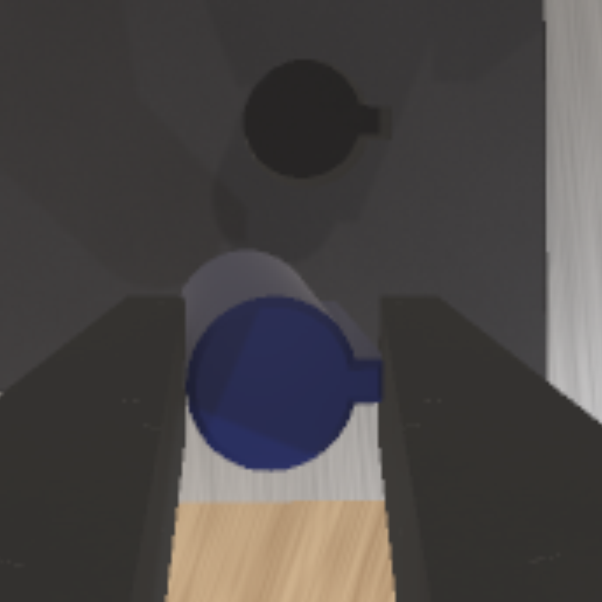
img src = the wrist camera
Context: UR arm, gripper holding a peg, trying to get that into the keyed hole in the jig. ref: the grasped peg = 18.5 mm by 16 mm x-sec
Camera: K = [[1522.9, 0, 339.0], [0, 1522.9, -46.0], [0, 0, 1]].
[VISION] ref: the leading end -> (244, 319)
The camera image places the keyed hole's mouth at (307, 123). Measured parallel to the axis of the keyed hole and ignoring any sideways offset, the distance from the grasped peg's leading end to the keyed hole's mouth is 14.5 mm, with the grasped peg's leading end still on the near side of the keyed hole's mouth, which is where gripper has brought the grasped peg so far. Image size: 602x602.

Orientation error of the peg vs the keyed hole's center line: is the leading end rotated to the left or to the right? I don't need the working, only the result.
left
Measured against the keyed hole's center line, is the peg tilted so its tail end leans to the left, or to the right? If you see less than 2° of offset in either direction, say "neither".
right
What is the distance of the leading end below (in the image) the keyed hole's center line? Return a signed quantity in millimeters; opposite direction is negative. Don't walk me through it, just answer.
21.9
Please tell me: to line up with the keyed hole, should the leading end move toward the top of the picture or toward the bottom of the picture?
up
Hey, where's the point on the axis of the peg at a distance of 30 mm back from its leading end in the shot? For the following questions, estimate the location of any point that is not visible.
(267, 372)
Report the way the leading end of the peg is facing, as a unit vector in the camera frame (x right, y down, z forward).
[-0.14, 0.07, 0.99]
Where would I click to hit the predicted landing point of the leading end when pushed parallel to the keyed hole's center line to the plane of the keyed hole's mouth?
(244, 299)
